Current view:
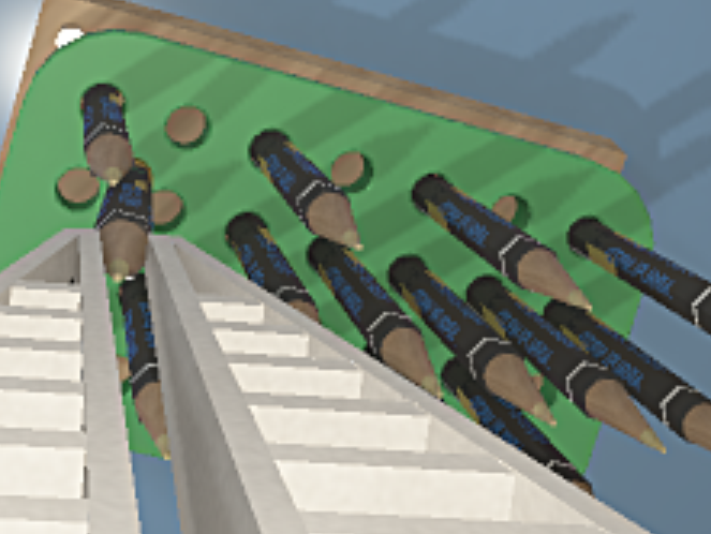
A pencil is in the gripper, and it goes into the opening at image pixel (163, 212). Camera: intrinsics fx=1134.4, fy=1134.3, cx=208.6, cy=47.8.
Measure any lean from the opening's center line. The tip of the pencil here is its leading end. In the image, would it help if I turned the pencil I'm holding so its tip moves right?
No
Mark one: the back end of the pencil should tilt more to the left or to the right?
right
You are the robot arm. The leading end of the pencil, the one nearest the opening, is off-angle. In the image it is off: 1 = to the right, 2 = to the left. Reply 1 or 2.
1
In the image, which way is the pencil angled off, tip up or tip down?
Tip down
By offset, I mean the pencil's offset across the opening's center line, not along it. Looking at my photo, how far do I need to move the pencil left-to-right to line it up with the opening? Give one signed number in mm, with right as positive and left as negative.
+5.9 mm
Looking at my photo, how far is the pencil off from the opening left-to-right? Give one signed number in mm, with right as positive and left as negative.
-5.9 mm
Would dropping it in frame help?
Yes
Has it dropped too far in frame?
No
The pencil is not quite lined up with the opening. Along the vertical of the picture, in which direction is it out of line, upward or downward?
Upward
